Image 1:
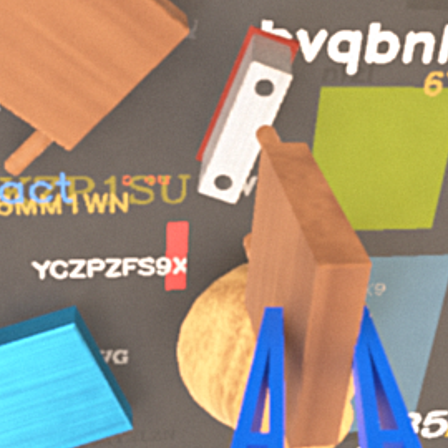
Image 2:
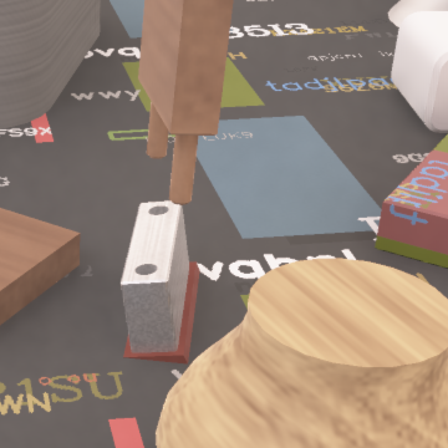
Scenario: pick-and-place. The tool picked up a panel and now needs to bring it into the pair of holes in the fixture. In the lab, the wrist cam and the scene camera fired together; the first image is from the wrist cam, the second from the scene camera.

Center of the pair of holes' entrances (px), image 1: (243, 136)
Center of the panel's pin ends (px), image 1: (258, 187)
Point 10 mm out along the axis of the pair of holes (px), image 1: (241, 159)
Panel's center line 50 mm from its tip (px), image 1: (320, 341)
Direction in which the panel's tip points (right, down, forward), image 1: [-0.24, -0.45, 0.86]
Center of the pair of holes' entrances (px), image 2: (152, 238)
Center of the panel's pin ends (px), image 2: (167, 178)
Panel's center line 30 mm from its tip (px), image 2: (182, 25)
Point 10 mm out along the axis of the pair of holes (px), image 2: (146, 195)
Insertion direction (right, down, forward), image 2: [0.19, 0.85, 0.49]
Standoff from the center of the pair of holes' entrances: 15 mm
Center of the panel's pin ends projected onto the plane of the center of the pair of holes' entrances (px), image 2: (175, 242)
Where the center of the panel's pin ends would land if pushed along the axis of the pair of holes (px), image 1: (259, 153)
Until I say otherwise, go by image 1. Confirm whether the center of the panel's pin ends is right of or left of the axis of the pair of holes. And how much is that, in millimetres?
Right, 4 mm
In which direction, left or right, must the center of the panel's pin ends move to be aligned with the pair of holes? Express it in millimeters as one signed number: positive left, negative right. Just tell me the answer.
4
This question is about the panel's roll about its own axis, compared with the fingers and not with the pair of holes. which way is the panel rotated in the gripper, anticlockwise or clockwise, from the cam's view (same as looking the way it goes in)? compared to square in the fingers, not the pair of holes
clockwise
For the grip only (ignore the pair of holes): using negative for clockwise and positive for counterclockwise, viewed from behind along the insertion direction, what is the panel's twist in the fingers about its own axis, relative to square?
-7.5°
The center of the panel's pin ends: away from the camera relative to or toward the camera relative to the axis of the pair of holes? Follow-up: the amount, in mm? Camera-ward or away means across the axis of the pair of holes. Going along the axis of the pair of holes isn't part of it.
Away, 4 mm
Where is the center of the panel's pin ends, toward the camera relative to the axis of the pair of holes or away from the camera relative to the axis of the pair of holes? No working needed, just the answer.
Away
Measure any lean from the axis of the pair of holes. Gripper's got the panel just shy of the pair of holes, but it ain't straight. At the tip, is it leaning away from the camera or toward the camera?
Away
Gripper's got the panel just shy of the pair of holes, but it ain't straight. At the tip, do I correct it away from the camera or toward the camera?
Toward
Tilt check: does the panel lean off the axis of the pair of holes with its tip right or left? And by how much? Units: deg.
Left, 12.5°
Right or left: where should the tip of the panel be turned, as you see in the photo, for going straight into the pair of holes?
right
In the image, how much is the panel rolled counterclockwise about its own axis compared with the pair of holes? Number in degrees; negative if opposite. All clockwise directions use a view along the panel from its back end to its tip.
15.4
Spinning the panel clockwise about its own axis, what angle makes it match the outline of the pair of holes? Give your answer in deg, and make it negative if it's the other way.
15.4
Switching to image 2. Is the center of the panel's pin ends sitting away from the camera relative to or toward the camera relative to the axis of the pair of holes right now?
Toward
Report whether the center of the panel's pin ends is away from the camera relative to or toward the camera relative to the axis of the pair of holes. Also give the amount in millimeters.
Toward, 3 mm
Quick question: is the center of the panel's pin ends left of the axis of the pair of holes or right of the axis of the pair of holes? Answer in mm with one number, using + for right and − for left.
4
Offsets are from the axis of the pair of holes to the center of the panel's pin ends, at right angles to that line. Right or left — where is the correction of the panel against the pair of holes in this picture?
Left
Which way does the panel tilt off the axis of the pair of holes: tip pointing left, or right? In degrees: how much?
Left, 12.0°
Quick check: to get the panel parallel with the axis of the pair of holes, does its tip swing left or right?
Right
